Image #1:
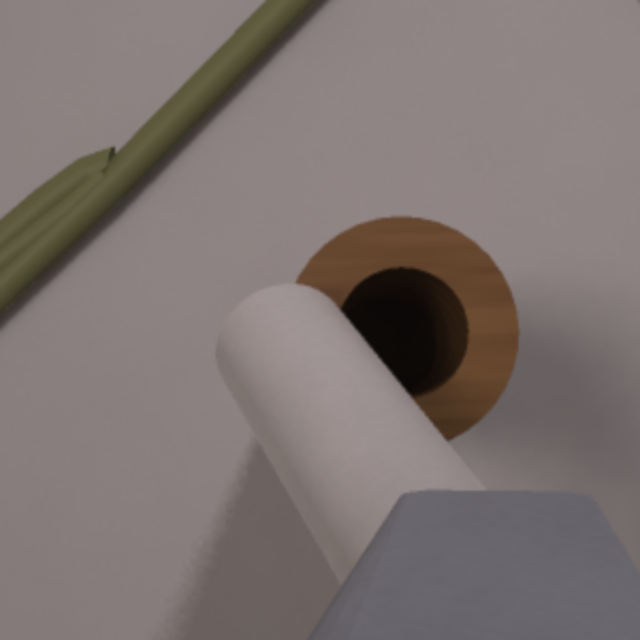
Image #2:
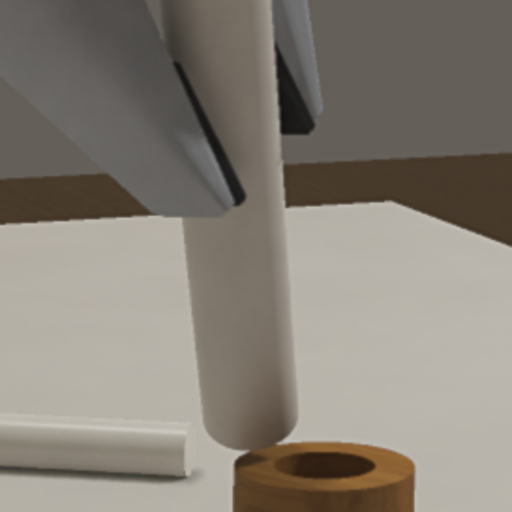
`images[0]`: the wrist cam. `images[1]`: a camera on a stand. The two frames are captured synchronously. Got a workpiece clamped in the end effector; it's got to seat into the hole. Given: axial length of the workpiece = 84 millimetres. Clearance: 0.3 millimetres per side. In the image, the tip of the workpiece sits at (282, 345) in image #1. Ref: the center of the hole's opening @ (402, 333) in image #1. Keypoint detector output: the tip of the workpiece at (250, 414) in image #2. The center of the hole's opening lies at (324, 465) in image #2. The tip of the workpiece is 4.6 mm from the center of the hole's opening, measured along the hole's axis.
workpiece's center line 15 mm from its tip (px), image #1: (335, 422)
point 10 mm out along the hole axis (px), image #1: (409, 328)
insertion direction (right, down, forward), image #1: [-0.15, 0.06, 0.99]
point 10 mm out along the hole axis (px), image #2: (326, 385)
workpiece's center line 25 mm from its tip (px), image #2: (238, 272)
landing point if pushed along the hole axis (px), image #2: (250, 450)
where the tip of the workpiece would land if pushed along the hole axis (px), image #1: (283, 347)

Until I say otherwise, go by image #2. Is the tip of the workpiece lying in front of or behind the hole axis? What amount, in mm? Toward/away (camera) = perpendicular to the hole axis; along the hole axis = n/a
behind, 6.4 mm

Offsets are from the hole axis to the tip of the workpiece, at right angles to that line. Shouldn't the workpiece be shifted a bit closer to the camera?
Yes

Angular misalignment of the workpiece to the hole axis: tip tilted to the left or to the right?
right

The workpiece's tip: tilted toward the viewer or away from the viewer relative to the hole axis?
away

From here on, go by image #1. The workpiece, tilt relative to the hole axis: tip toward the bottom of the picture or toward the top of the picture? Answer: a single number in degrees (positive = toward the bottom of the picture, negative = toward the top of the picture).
-27
